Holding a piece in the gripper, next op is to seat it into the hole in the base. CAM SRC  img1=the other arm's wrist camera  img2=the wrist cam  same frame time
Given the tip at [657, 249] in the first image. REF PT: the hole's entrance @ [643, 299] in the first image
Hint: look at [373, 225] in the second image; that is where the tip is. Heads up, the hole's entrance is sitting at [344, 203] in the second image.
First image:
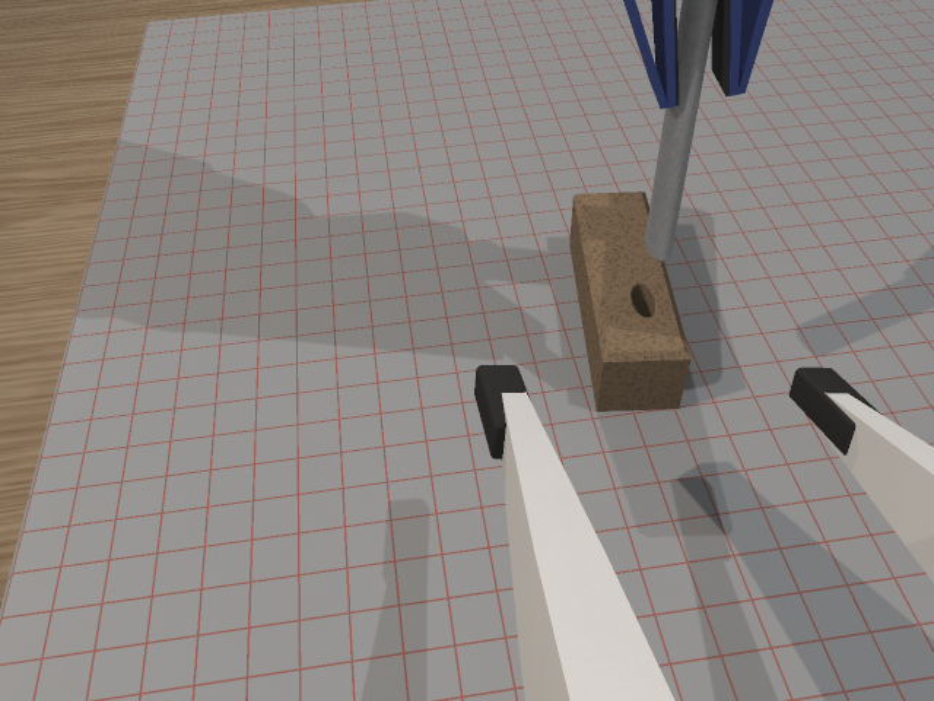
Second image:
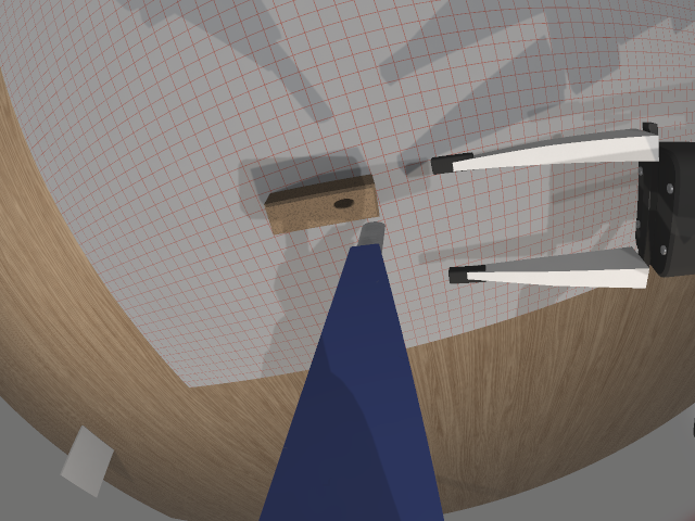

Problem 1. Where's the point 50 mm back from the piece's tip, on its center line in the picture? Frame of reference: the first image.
[694, 31]
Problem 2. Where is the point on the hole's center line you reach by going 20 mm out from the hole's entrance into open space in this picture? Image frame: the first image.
[653, 243]
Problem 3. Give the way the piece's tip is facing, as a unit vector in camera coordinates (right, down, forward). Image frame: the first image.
[-0.01, 0.79, 0.61]
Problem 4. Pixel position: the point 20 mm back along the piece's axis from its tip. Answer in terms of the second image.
[370, 243]
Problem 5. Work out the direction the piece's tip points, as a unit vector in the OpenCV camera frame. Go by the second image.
[0.15, -0.52, 0.84]
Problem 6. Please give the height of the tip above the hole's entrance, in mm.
31.0 mm
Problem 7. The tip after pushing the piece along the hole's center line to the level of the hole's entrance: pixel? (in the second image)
[369, 204]
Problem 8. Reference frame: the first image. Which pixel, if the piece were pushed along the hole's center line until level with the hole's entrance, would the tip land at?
[641, 340]
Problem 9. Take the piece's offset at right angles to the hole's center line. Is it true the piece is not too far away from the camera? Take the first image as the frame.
Yes
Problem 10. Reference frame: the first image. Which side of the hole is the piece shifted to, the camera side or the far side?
The camera side, 15.7 mm.
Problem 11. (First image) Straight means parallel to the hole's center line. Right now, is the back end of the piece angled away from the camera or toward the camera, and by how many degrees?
Away from the camera, 10 degrees
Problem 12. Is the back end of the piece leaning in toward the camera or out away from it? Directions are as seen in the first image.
away
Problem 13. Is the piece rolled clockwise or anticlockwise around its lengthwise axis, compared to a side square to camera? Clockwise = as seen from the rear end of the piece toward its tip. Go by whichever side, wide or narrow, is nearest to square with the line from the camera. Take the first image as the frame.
Anticlockwise
